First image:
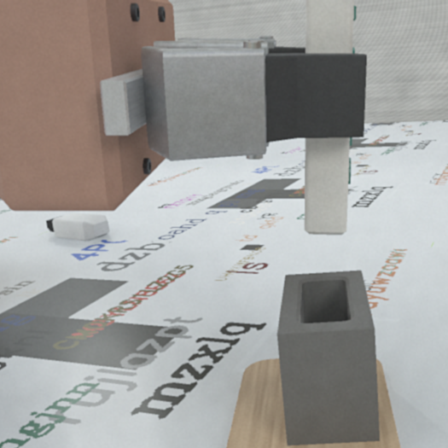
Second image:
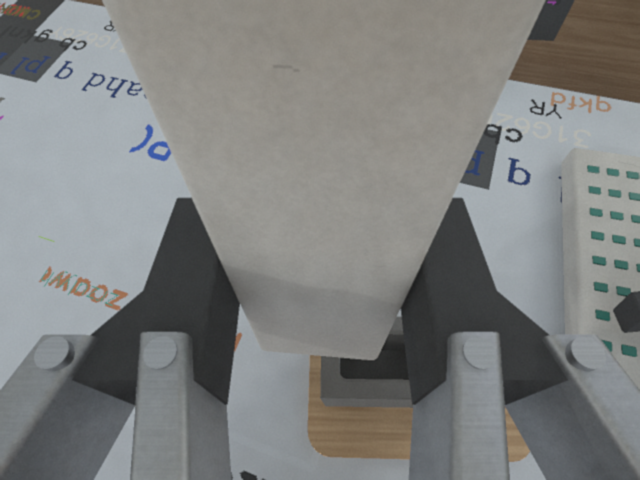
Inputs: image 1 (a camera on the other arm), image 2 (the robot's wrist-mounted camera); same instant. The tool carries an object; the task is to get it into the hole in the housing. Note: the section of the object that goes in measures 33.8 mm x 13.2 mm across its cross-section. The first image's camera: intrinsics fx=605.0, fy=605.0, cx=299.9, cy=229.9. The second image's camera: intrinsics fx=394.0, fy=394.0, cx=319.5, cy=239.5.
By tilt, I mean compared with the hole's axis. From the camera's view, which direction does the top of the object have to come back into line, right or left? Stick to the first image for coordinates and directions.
Left
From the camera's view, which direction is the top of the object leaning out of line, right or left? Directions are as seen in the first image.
Right
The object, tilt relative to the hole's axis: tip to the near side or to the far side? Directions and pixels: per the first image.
far side
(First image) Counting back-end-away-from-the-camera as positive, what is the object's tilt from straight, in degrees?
-3.4 degrees
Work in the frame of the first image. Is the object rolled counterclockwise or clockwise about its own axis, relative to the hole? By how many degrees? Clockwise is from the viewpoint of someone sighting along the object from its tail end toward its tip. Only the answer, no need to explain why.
clockwise, 3.5°
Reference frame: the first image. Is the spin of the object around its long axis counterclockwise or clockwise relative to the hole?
clockwise
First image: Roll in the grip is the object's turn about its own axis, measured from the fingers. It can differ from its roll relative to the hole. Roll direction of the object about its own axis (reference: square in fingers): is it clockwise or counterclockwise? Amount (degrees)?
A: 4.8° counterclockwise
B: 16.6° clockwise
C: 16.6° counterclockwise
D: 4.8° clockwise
D
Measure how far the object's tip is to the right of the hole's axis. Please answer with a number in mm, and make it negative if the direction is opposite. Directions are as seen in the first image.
2.6
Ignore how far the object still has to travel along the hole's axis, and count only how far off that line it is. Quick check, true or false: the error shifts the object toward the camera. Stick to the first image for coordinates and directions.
False
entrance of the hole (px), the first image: x=324, y=297
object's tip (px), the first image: x=327, y=219
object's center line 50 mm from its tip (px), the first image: x=330, y=65
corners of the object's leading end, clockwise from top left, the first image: x=314, y=205, x=343, y=206, x=342, y=235, x=308, y=234
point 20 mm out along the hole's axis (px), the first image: x=320, y=235
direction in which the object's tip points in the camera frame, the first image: [-0.01, 0.95, 0.32]
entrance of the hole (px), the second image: x=392, y=355
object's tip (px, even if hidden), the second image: x=319, y=334
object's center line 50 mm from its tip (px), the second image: x=319, y=247
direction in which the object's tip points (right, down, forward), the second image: [0.00, 0.52, 0.85]
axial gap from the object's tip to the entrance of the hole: 18.7 mm
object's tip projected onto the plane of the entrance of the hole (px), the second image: x=323, y=347
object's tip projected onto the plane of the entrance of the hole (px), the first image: x=330, y=272
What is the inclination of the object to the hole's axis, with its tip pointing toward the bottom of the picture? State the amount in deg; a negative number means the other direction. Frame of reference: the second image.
4.5
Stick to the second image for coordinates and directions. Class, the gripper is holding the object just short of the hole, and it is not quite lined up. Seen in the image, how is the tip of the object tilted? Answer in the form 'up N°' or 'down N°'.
down 4.5°
